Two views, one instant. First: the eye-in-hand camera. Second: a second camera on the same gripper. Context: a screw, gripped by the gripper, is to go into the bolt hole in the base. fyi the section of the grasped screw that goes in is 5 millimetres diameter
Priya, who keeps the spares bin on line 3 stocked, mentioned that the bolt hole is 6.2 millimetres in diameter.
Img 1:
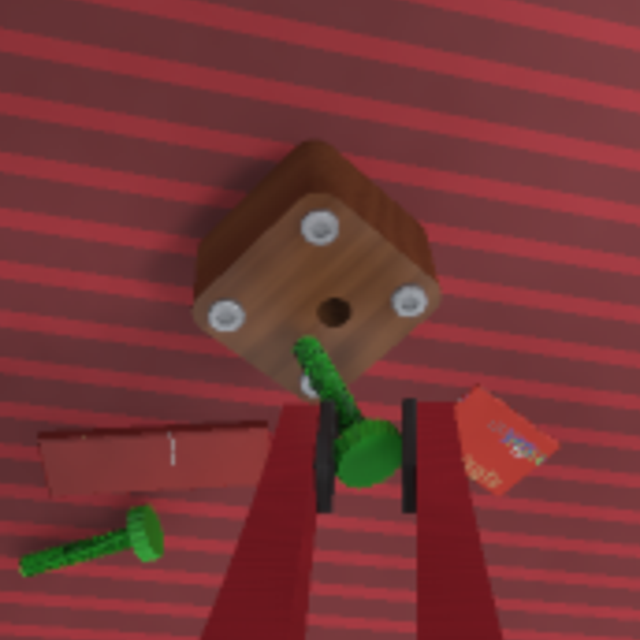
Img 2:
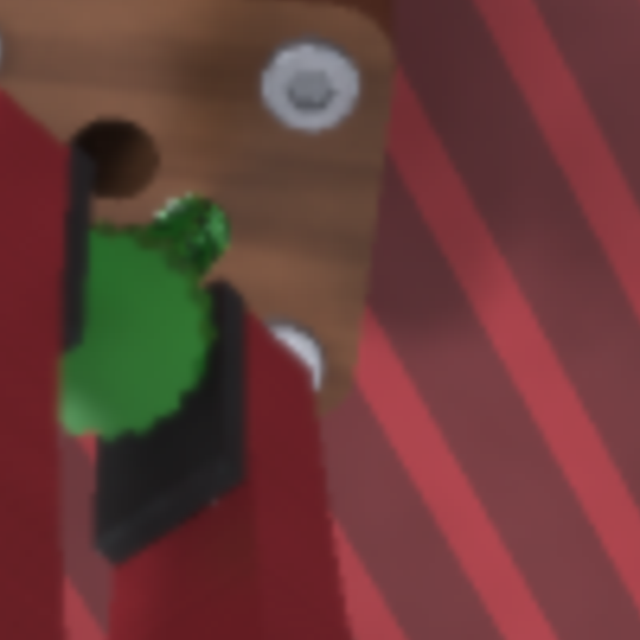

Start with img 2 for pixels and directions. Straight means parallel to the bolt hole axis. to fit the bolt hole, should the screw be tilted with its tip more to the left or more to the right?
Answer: left

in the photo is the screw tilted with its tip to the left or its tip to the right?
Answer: right

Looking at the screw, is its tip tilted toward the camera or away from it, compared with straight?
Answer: away

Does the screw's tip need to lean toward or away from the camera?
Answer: It needs to lean toward the camera.

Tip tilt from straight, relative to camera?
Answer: 17° away from the camera.

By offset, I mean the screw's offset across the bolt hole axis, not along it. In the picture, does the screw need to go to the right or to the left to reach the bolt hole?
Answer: It needs to go to the left.

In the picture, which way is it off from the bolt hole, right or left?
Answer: right

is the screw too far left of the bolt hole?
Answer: no

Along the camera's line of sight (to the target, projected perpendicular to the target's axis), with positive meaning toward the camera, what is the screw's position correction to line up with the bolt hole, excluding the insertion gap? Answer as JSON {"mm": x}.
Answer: {"mm": 1.4}

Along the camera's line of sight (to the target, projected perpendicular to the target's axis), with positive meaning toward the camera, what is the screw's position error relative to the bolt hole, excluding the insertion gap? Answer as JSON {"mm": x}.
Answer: {"mm": -1.4}

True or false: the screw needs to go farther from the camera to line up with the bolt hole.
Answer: False
